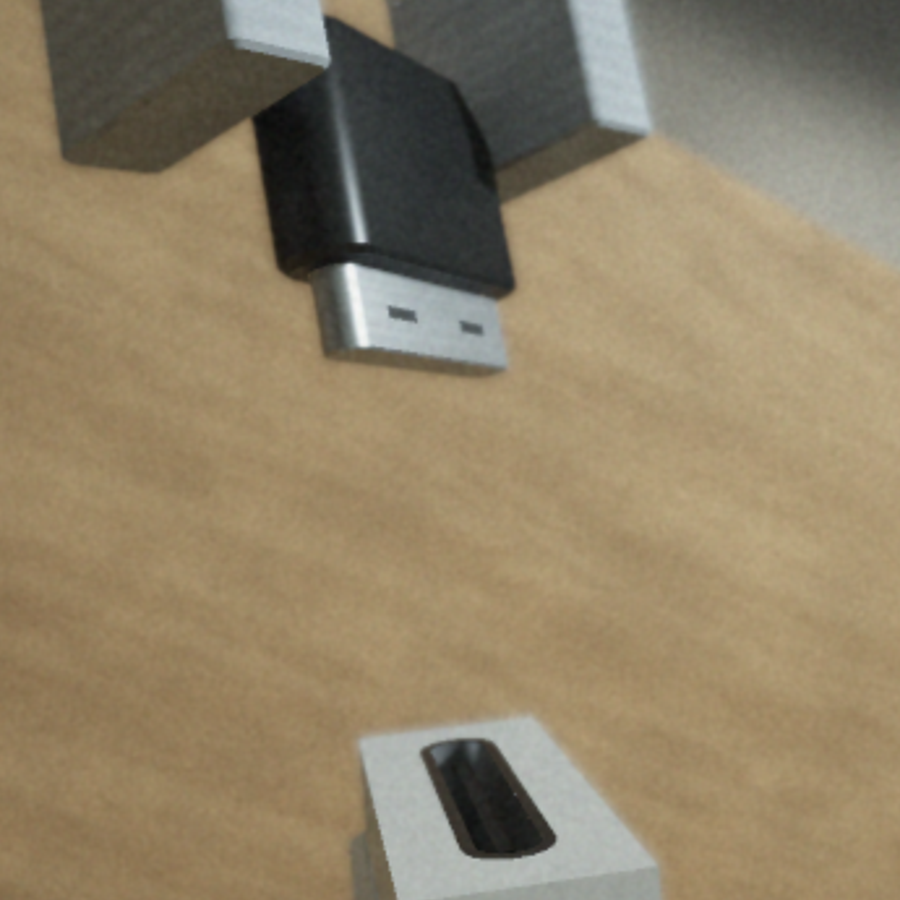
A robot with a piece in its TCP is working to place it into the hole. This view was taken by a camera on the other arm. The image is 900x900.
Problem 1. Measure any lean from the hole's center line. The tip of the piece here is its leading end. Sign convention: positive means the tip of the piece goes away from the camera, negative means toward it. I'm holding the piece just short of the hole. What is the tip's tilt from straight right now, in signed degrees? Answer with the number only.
-9
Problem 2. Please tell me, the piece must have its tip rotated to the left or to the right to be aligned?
To the left.
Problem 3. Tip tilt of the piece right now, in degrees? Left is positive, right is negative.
-6°
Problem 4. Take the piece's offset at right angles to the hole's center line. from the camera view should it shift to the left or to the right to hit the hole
to the right
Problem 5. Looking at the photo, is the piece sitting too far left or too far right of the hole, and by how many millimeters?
Too far left, 1.6 mm
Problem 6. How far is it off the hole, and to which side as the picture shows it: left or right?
1.6 mm to the left
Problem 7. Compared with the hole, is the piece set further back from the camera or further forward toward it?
Further back
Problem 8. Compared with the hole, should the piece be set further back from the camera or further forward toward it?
Further forward
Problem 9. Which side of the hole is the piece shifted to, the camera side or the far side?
The far side, 14.4 mm.
